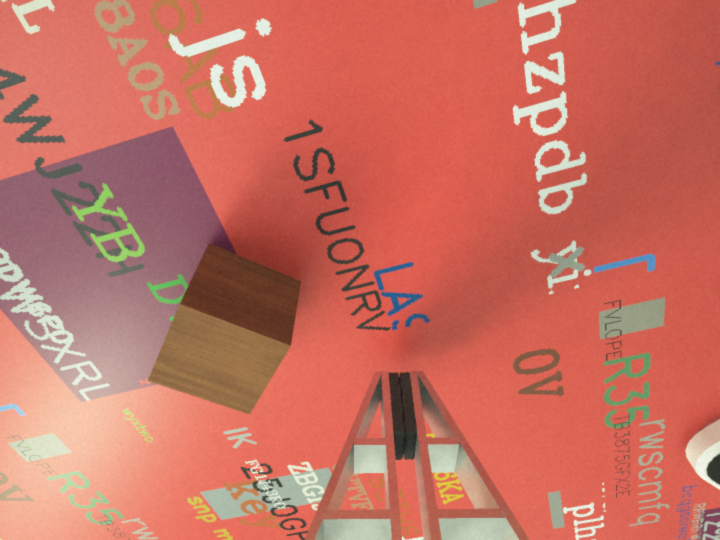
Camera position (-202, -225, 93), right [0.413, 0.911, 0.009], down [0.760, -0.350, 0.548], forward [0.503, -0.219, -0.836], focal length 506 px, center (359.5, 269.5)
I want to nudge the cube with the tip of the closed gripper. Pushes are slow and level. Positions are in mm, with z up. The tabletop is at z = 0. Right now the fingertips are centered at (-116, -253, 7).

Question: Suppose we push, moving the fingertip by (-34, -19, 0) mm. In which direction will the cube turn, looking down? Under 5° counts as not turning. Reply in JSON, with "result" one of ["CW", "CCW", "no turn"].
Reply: {"result": "CCW"}
